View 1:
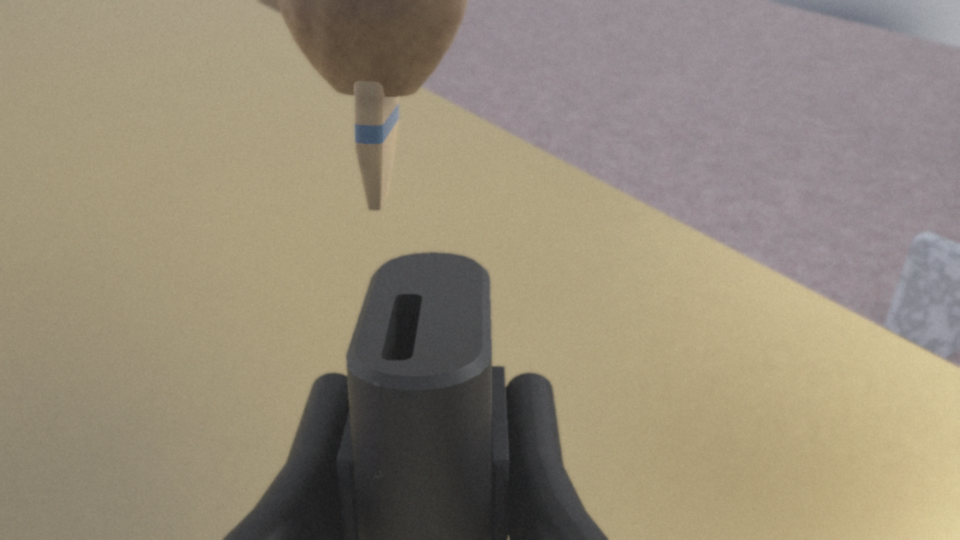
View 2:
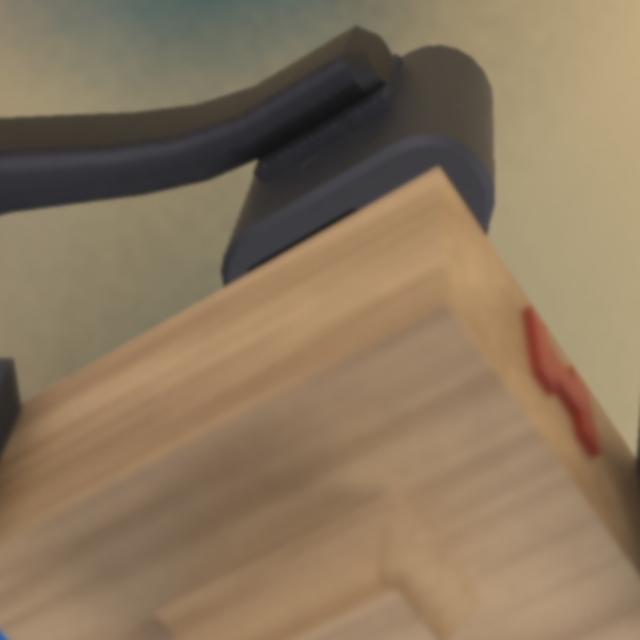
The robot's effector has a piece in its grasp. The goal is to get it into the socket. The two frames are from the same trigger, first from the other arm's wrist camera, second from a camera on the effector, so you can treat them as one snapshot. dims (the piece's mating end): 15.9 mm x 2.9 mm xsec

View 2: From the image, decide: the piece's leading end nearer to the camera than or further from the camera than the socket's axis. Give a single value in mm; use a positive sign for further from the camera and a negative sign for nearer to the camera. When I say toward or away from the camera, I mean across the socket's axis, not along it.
-8.9
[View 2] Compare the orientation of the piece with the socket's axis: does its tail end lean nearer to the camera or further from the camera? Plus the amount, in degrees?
0°
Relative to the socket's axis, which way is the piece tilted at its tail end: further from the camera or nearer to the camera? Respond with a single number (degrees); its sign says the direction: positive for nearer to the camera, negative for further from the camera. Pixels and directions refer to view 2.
0
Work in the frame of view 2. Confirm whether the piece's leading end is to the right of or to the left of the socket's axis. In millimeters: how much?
right, 4.1 mm
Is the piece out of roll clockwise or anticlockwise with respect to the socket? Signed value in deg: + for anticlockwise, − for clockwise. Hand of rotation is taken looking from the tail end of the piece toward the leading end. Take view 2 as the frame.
-1
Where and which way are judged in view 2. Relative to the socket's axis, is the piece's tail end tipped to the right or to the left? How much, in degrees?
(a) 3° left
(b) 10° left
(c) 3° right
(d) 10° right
c
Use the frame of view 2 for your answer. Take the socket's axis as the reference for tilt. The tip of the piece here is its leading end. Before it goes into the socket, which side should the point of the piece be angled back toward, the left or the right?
It should be angled back toward the right.
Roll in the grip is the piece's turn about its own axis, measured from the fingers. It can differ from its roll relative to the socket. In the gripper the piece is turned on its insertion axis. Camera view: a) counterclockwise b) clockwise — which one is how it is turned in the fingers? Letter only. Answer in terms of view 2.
a
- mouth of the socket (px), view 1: [403, 324]
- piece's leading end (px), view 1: [378, 201]
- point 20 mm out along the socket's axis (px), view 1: [395, 144]
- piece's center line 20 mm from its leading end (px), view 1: [377, 18]
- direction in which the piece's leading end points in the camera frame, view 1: [-0.04, 0.94, 0.35]
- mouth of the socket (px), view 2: [307, 249]
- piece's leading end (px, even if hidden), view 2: [348, 233]
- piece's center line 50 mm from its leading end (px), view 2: [322, 550]
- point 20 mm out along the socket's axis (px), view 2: [284, 338]
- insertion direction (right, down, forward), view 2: [0.05, -0.42, 0.90]
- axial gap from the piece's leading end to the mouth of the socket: 11.1 mm
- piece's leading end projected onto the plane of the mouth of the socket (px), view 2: [357, 189]
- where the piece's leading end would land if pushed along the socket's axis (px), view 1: [383, 290]
